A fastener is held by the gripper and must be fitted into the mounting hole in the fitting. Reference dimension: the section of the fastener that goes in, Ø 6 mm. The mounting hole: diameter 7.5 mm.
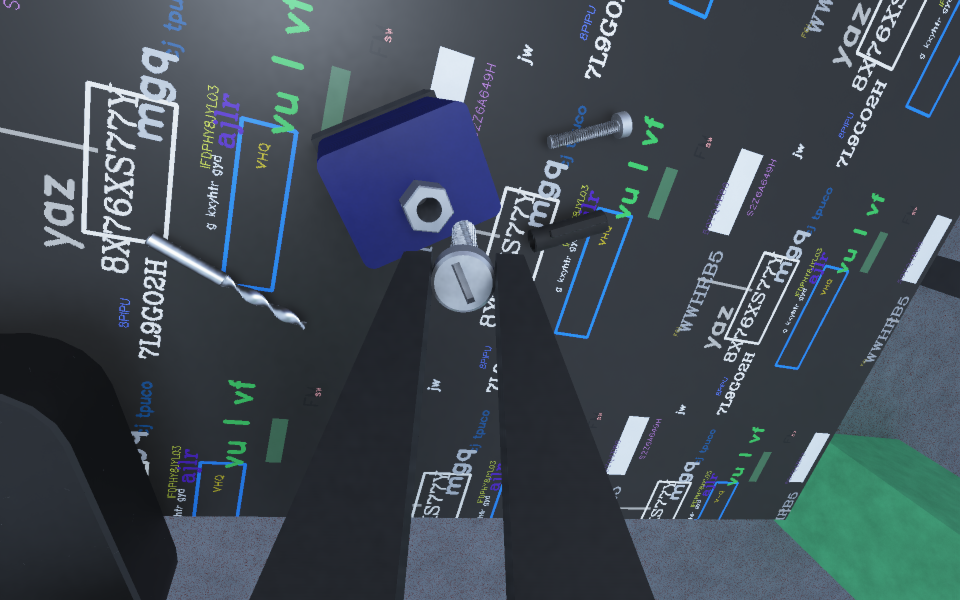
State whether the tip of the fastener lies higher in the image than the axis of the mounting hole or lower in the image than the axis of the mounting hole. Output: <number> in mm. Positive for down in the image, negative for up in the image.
-0.6
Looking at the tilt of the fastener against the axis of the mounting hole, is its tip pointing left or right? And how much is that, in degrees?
14° right
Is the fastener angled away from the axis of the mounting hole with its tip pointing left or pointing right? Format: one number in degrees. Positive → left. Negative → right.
-14
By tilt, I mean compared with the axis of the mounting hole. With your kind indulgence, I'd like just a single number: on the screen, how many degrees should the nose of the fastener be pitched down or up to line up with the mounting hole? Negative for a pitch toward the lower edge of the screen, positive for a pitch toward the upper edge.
+2°
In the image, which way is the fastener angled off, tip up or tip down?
Tip down
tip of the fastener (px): (463, 231)
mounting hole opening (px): (429, 210)
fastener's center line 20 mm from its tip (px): (463, 254)
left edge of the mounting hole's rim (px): (416, 210)
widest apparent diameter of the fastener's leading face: 24 px
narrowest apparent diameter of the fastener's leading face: 23 px
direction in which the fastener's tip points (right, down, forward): [-0.03, -0.36, 0.93]
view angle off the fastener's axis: 13°
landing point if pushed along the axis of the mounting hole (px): (440, 207)
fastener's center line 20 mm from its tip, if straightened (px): (487, 256)
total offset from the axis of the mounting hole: 3.5 mm
